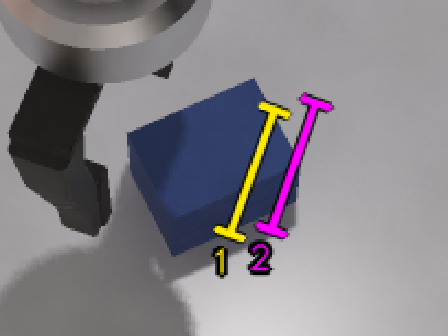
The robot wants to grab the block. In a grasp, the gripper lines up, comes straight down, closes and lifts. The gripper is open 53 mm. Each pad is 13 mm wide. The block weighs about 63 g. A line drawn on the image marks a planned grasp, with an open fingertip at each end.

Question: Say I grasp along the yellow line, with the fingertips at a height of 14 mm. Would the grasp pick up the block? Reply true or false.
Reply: false
